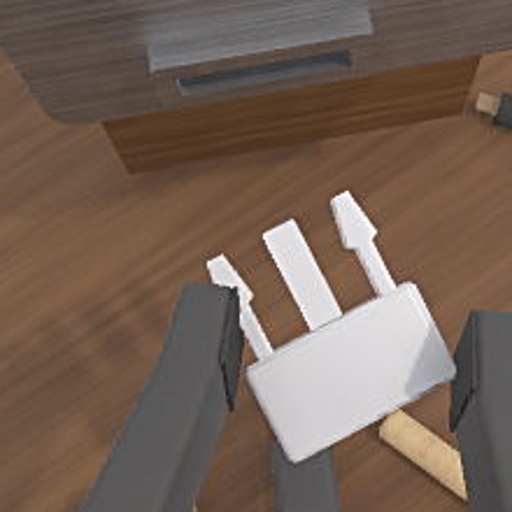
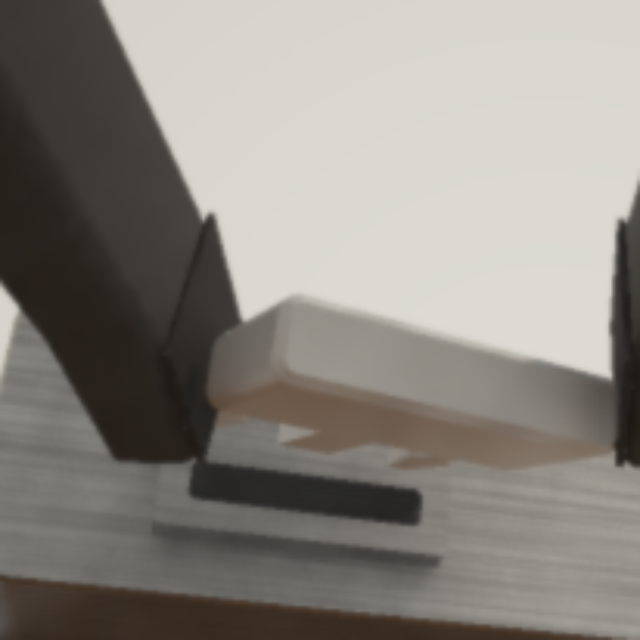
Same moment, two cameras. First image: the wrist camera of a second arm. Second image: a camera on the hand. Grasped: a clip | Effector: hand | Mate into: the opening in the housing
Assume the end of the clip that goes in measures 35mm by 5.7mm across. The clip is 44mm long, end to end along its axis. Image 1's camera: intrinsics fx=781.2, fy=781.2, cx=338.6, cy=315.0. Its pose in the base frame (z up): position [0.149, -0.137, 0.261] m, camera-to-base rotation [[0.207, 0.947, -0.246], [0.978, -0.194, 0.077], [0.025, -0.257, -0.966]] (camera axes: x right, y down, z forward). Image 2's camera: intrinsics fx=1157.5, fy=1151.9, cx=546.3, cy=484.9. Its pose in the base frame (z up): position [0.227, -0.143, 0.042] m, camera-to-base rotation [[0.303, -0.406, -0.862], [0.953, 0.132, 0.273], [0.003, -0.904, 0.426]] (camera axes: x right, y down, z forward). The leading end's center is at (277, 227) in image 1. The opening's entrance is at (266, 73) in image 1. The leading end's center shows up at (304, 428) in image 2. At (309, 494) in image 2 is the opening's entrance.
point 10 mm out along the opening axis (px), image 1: (275, 116)
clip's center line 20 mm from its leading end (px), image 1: (322, 315)
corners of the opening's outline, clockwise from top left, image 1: (176, 79), (352, 49), (350, 67), (182, 96)
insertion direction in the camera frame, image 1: [-0.21, -0.95, 0.25]
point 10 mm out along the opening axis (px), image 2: (317, 467)
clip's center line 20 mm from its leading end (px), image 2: (368, 409)
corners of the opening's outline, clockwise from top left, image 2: (192, 459), (422, 490), (420, 527), (187, 498)
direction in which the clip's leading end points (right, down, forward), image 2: [-0.54, 0.07, 0.84]
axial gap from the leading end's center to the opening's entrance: 32 mm
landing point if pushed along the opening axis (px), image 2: (279, 520)
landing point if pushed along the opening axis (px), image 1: (249, 89)
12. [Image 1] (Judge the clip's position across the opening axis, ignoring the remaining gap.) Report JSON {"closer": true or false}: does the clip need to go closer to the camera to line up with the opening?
{"closer": true}
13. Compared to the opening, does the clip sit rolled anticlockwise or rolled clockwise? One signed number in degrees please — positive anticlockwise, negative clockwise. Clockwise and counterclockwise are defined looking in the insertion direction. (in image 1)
+2
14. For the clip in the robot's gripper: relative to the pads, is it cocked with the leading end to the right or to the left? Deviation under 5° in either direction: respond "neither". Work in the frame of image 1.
left
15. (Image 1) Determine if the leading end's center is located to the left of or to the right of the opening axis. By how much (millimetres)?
4 mm left
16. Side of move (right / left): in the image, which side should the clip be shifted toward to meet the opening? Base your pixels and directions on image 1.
Right
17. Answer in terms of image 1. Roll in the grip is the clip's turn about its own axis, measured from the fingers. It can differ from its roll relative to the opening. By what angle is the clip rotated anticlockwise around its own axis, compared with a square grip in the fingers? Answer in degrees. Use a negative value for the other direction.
-7
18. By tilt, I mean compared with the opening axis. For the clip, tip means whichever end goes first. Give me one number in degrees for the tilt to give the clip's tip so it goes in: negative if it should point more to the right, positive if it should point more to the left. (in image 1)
-16°
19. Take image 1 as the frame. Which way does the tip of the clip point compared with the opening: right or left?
Left
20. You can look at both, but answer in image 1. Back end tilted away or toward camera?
away
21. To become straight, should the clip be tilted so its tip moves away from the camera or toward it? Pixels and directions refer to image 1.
It should be tilted so its tip moves away from the camera.
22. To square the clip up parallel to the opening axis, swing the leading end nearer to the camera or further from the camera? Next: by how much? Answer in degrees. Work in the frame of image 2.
15° nearer
